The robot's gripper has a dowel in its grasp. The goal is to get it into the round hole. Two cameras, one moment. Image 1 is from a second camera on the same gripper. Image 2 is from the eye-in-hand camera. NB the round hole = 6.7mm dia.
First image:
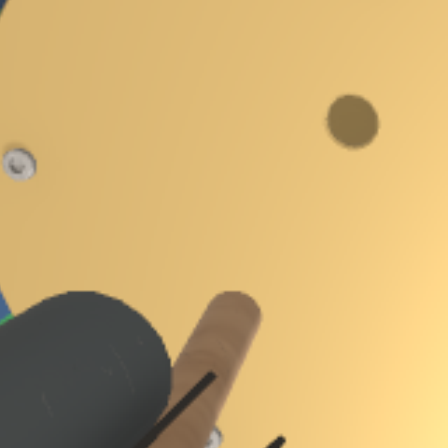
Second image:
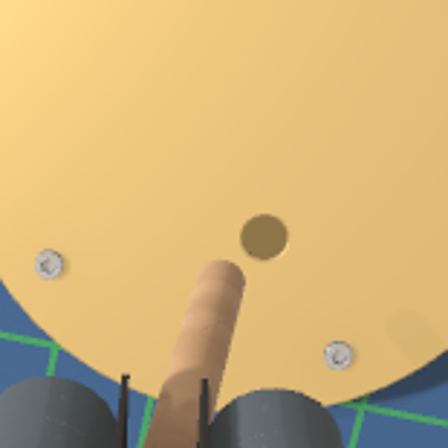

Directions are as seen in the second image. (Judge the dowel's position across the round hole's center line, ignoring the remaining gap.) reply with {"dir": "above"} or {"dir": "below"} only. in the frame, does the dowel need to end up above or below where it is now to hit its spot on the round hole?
{"dir": "below"}

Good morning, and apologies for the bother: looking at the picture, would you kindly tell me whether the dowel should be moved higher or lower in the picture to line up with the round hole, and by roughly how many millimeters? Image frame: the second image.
Lower, by 7.2 mm

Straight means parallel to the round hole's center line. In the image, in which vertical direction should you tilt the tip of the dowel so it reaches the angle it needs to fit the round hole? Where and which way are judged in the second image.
Down

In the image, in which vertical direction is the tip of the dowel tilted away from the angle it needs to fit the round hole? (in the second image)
Up

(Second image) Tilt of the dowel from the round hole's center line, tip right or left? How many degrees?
right, 8°

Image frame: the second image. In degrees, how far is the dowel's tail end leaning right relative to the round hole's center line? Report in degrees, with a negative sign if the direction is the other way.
-8

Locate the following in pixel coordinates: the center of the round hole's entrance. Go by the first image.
x=351, y=121

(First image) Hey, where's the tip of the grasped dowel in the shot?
x=234, y=316

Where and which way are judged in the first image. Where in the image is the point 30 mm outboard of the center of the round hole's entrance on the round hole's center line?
x=272, y=178

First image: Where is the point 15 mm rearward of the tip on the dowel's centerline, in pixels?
x=204, y=372

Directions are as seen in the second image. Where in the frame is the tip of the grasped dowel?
x=221, y=281

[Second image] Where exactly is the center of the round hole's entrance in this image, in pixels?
x=264, y=238

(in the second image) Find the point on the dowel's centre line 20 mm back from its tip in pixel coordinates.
x=197, y=365

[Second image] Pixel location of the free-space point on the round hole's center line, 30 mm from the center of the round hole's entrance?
x=277, y=301

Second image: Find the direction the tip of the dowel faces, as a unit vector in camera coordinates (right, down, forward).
[0.19, -0.39, 0.90]

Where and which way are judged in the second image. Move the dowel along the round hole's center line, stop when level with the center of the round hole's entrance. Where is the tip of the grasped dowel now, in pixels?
x=214, y=189

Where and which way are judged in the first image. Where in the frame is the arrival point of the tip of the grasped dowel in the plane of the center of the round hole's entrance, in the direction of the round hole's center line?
x=359, y=199
